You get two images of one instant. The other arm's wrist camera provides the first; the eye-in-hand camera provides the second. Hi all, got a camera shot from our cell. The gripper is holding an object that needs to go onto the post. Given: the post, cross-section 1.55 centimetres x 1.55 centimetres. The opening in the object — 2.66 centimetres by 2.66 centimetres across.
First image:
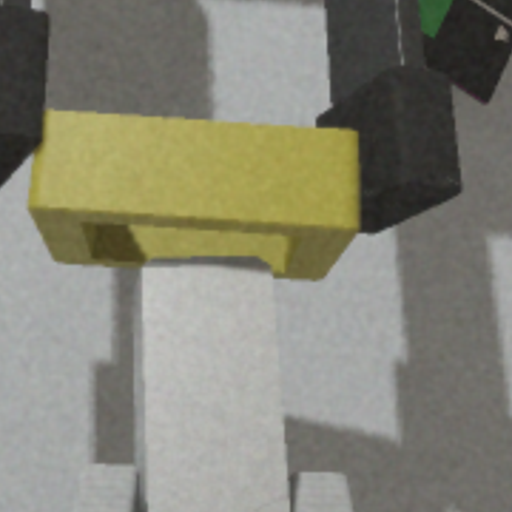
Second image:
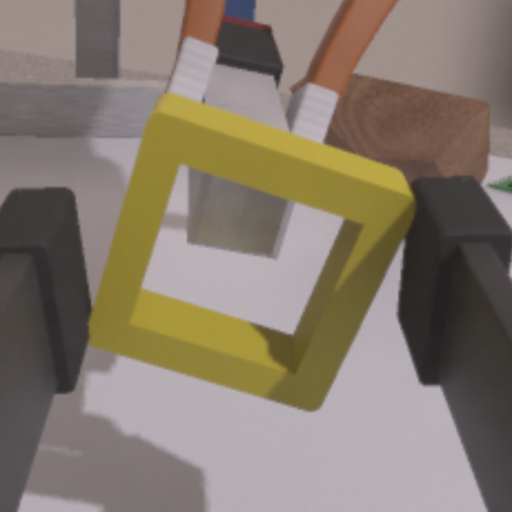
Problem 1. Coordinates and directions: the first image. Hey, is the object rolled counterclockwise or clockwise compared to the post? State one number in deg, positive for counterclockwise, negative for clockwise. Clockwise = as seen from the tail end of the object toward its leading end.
-5.6
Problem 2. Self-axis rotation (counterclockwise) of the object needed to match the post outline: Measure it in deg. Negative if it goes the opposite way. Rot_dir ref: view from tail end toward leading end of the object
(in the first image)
5.6
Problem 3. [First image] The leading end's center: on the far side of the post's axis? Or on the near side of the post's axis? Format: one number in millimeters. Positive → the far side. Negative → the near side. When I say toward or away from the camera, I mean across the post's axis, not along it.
3
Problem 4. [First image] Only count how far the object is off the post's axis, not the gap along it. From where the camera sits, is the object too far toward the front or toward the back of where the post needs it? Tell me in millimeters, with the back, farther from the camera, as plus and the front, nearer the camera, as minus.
+3 mm
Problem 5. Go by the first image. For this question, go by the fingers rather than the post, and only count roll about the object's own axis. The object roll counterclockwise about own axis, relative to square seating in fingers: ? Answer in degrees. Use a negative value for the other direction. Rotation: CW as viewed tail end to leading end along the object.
-20.2
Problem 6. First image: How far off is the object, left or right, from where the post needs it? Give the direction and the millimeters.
1 mm left
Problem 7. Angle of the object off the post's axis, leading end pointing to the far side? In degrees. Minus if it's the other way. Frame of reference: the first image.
3.3
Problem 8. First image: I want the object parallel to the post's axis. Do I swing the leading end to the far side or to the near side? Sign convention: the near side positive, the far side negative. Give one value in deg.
3.3
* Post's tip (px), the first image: x=198, y=268
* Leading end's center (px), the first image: x=189, y=249
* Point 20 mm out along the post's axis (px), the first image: x=191, y=114
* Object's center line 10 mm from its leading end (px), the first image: x=194, y=171
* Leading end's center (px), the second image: x=243, y=243
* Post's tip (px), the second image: x=244, y=215
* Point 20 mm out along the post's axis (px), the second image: x=252, y=283
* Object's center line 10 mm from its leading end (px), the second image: x=242, y=271
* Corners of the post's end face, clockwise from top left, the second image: x=213, y=172, x=292, y=187, x=272, y=255, x=197, y=241
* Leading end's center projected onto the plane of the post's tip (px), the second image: x=242, y=233
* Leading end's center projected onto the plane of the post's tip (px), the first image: x=191, y=274
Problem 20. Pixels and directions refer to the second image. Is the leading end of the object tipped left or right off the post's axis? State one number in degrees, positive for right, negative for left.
3.9
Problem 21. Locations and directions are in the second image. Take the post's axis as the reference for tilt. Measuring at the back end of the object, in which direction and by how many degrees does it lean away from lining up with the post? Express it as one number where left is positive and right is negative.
+3.9°
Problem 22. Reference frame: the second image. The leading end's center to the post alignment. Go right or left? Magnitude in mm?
Right, 1 mm
